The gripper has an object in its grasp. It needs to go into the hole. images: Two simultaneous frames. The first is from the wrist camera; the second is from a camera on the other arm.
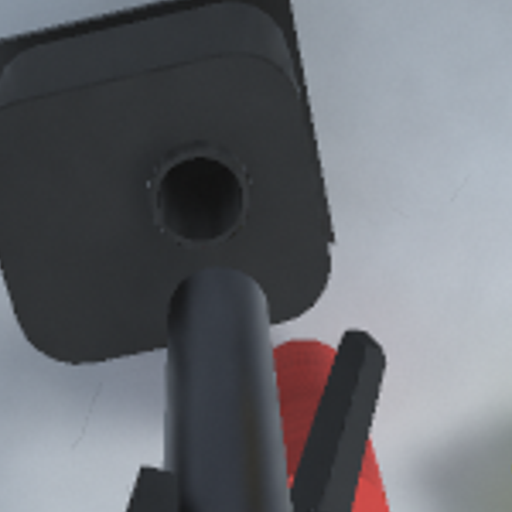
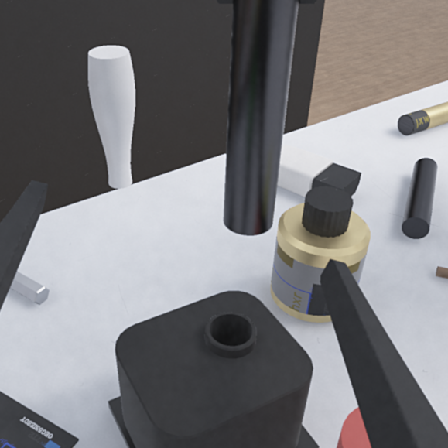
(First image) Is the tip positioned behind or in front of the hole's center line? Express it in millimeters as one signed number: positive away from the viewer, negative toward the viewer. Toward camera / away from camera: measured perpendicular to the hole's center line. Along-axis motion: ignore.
1.3

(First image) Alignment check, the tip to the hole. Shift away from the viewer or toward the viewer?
Toward

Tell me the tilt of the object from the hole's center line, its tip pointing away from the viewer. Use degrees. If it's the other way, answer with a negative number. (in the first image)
0
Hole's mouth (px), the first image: (199, 199)
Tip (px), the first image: (218, 314)
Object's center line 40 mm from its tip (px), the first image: (224, 465)
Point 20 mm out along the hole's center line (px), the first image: (200, 245)
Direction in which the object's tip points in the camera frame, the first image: [-0.01, -0.51, 0.86]
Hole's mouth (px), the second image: (231, 329)
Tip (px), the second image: (247, 220)
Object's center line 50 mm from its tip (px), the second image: (264, 20)
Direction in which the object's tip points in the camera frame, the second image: [0.01, 0.80, 0.60]
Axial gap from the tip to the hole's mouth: 41.5 mm
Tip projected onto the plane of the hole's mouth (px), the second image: (238, 331)
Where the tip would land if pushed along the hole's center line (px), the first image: (213, 207)
